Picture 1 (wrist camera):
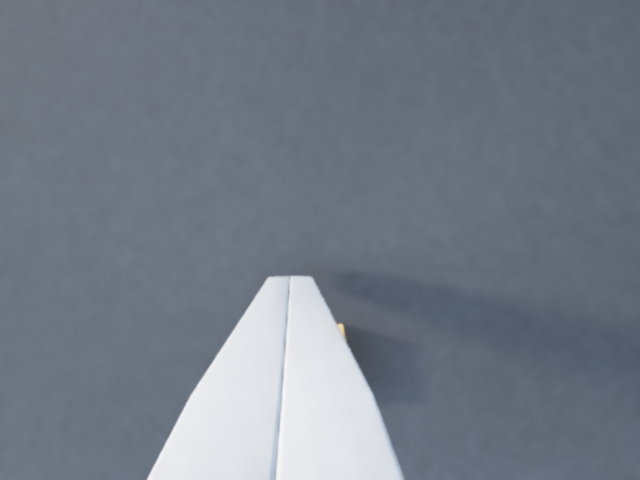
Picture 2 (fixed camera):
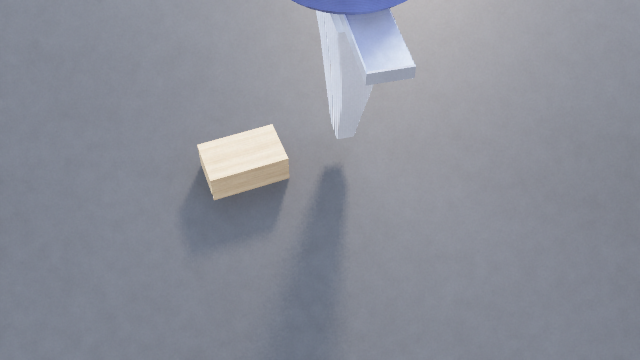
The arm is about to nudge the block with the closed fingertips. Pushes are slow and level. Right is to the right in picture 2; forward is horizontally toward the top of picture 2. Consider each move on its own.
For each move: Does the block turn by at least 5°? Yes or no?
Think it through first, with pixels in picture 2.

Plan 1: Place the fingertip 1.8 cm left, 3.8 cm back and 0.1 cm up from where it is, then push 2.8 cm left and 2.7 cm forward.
Center of mass: (243, 161)
Path: (303, 192) to (243, 146)
Looking along the push, its line passes 0.5 cm right of the center of mass.
Pushing on the right turns it counterclockwise.
Answer: Yes

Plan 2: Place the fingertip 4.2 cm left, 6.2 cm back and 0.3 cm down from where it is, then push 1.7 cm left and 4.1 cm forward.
Center of mass: (243, 161)
Path: (243, 242) to (211, 166)
Looking along the push, its line passes 1.4 cm left of the center of mass.
Pushing on the left turns it clockwise.
Answer: Yes

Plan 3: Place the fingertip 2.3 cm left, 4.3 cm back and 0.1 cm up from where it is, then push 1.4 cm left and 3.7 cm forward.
Center of mass: (243, 161)
Path: (289, 202) to (261, 138)
Looking along the push, its line passes 1.1 cm right of the center of mass.
Pushing on the right turns it counterclockwise.
Answer: Yes

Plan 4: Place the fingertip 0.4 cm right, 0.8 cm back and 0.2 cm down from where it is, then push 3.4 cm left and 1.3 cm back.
Center of mass: (243, 161)
Path: (351, 144) to (278, 165)
Looking along the push, its line passes 0.8 cm left of the center of mass.
Pushing on the left turns it clockwise.
Answer: Yes

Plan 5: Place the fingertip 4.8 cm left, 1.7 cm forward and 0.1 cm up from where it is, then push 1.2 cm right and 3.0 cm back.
Center of mass: (243, 161)
Path: (243, 103) to (264, 149)
Looking along the push, its line passes 1.1 cm left of the center of mass.
Pushing on the left turns it clockwise.
Answer: Yes
